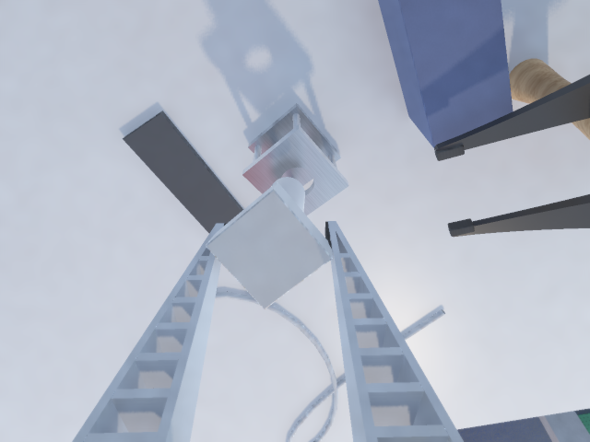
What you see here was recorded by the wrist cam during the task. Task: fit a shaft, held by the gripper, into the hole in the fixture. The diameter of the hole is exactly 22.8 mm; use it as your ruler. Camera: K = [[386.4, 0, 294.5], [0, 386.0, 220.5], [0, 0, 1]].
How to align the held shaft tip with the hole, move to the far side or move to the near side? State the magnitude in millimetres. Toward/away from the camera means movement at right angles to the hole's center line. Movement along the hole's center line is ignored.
0 mm

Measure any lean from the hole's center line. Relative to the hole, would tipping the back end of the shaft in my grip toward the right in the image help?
Yes

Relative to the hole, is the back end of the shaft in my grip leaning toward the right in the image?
No

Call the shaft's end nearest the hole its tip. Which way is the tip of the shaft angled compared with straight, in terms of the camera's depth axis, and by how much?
Away from the camera, 19°

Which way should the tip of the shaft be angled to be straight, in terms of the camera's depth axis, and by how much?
Toward the camera, 19°
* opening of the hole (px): [297, 182]
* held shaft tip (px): [287, 194]
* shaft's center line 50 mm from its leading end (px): [281, 214]
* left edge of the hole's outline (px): [280, 183]
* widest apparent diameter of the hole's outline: 34 px
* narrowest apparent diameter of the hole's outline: 30 px
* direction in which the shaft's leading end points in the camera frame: [0.04, -0.26, 0.96]
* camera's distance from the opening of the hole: 25.7 cm
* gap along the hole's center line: 16 mm
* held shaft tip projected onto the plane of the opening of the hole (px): [287, 182]
